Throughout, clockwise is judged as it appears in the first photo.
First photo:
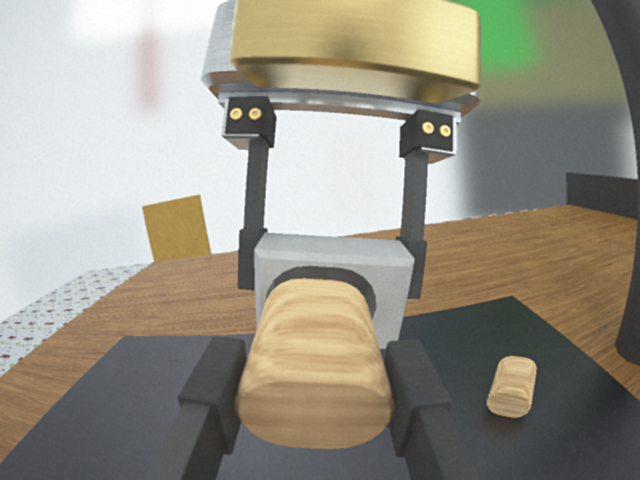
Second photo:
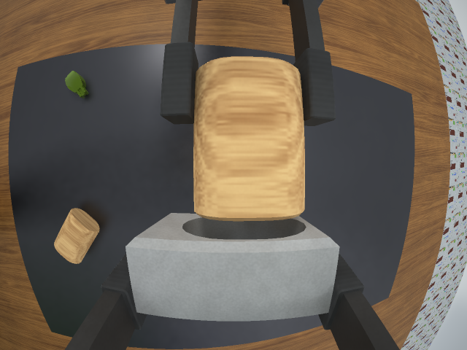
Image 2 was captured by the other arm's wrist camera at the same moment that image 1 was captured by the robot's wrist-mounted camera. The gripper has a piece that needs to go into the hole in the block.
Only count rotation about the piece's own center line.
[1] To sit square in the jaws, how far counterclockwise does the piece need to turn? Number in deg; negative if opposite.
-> +3
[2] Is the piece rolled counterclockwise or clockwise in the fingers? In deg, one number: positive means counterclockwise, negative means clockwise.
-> -3
